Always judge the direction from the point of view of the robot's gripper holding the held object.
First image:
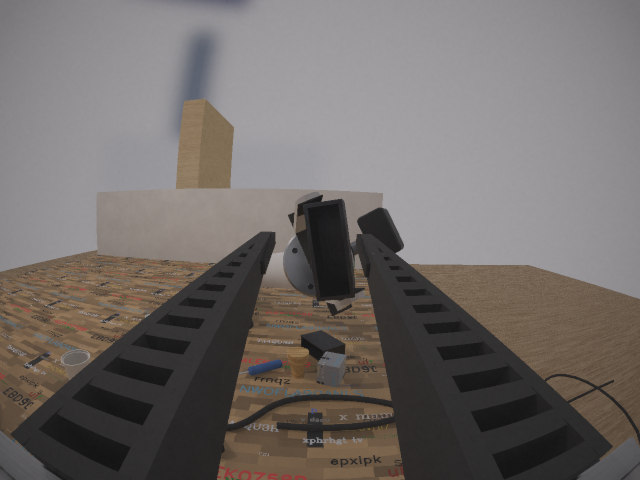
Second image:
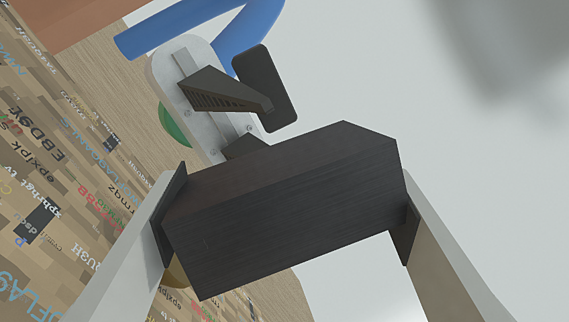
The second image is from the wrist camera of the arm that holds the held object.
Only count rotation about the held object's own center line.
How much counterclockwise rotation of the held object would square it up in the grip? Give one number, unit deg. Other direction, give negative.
-17
